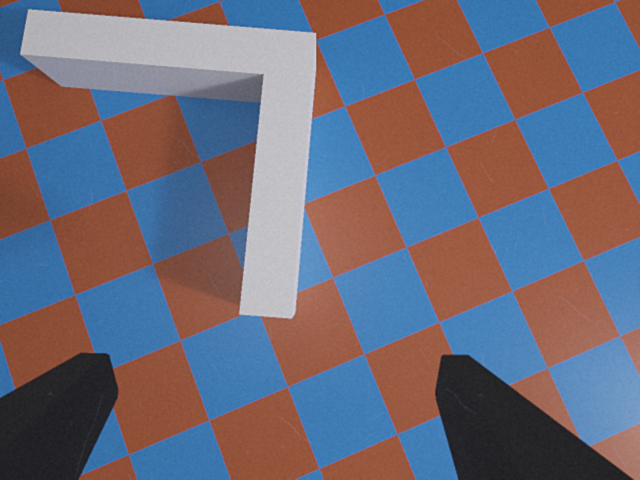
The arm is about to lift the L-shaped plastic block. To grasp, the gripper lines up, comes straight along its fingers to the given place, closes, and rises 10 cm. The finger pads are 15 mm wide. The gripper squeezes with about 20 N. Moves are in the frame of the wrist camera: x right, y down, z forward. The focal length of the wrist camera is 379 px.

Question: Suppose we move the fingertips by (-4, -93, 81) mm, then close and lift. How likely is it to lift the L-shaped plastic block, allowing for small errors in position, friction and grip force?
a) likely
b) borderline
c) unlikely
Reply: a

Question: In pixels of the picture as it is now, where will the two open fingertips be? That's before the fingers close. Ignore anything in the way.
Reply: (198, 119) and (377, 121)

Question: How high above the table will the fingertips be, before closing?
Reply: 21 mm

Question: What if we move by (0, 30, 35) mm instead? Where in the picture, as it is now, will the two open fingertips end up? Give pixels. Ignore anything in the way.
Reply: (167, 423) and (407, 424)
